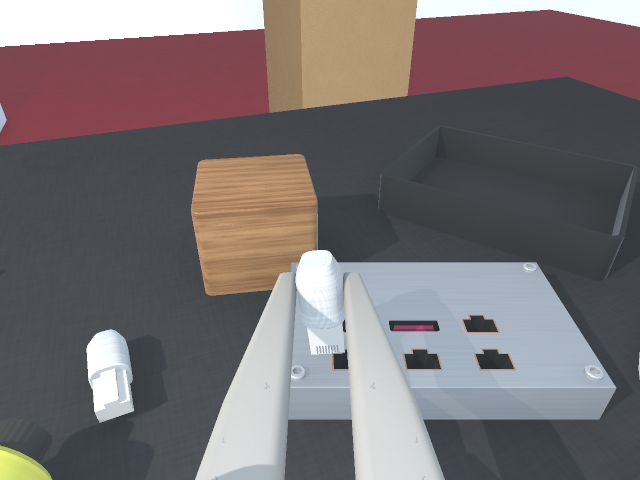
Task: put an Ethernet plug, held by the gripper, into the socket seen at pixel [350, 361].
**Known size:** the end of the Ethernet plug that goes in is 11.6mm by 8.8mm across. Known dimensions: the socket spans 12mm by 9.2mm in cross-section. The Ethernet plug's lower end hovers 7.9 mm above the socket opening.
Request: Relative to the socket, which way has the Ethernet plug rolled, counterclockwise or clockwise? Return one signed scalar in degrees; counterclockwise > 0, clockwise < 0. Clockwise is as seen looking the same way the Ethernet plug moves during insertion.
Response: 0
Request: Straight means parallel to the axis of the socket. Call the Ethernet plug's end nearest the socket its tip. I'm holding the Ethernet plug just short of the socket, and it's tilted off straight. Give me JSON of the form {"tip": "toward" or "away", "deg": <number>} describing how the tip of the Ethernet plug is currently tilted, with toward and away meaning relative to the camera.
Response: {"tip": "toward", "deg": 2}
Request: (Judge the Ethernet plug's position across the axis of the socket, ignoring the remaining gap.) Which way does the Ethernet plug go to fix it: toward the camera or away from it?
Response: Away from the camera, 1 mm.
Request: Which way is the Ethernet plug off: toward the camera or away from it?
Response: Toward the camera, 1 mm.
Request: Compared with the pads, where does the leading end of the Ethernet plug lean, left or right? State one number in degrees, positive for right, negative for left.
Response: 6
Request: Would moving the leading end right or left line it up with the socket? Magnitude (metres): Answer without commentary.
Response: Right, 0.008 m
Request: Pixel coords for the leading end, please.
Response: (328, 347)
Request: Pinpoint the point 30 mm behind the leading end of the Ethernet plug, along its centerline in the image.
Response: (318, 278)
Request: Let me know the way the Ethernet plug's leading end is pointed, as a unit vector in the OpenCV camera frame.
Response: [0.11, 0.85, 0.52]
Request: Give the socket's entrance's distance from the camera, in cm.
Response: 17.4 cm
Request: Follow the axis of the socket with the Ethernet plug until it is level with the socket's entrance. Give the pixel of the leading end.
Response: (327, 362)
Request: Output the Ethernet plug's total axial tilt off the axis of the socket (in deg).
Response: 6°
